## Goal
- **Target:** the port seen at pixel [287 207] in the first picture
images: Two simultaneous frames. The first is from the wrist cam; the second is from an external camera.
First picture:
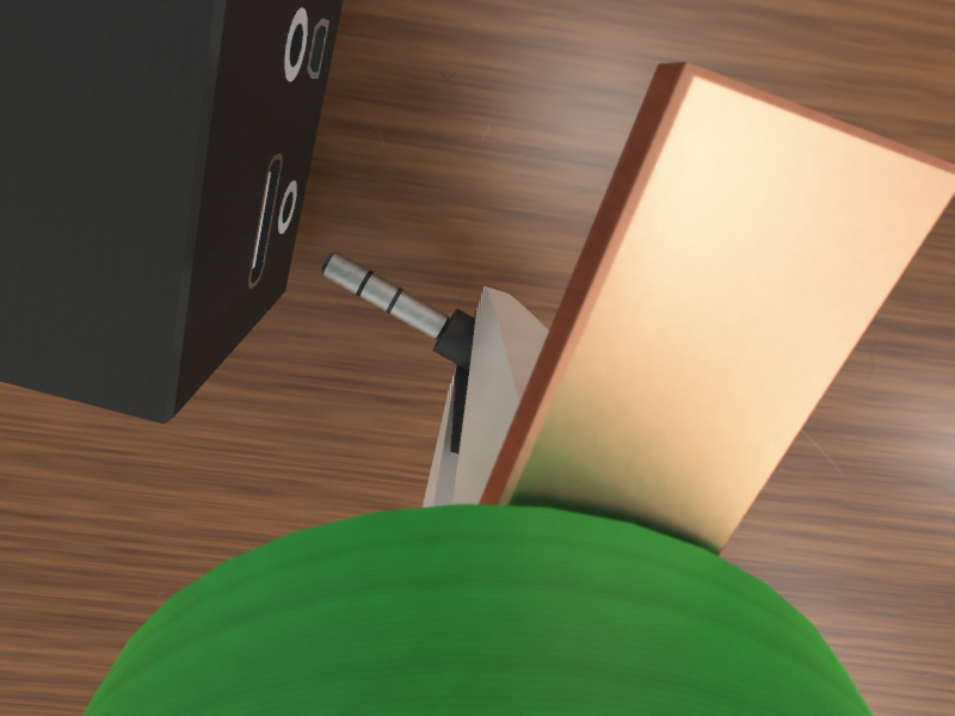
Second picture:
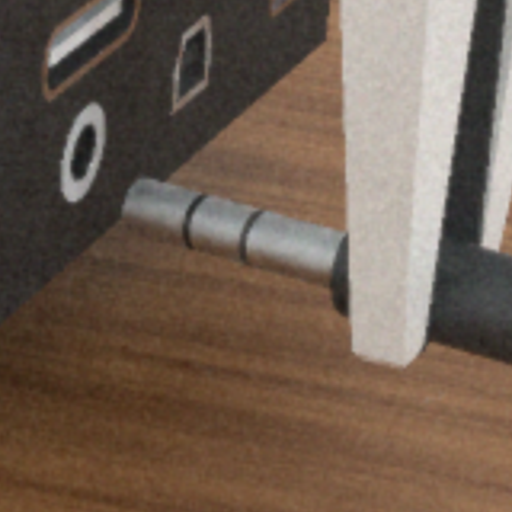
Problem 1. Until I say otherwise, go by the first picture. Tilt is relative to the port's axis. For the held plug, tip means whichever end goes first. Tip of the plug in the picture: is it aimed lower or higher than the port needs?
higher

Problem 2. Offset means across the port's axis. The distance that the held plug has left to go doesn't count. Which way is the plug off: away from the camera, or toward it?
away

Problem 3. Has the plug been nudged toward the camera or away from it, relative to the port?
Away from it

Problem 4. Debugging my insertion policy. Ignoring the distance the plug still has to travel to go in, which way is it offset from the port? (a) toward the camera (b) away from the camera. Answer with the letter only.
b

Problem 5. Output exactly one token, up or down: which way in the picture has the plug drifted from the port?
down
